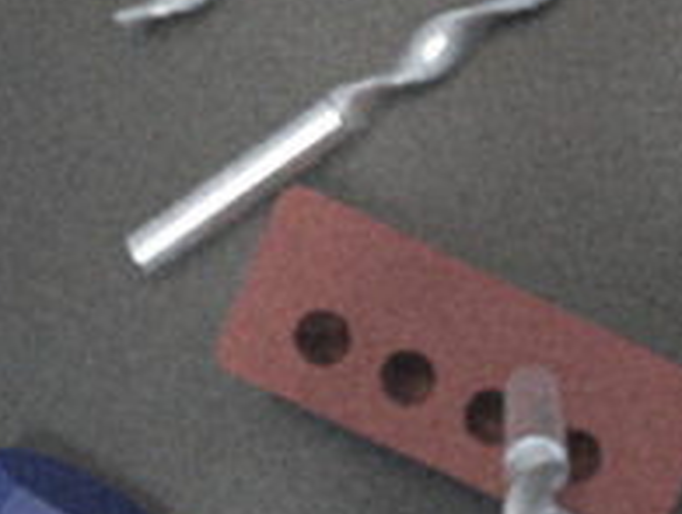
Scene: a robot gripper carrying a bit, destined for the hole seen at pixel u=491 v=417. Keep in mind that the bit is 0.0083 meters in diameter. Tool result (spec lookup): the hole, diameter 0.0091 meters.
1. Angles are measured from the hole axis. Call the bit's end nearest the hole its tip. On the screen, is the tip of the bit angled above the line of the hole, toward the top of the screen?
Yes
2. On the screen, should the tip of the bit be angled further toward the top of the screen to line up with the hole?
No
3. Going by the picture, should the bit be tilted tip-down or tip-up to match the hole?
tip-down
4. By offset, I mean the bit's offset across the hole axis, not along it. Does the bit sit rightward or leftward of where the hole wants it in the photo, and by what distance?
Rightward, 6 mm
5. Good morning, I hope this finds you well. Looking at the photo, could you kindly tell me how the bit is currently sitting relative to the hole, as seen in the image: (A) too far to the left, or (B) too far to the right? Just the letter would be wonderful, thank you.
B
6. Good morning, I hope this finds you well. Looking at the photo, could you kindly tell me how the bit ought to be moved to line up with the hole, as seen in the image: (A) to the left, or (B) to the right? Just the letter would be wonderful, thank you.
A
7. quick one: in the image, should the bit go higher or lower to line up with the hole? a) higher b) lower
b
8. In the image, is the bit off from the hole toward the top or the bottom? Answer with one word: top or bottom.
top
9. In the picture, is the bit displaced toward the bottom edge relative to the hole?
No
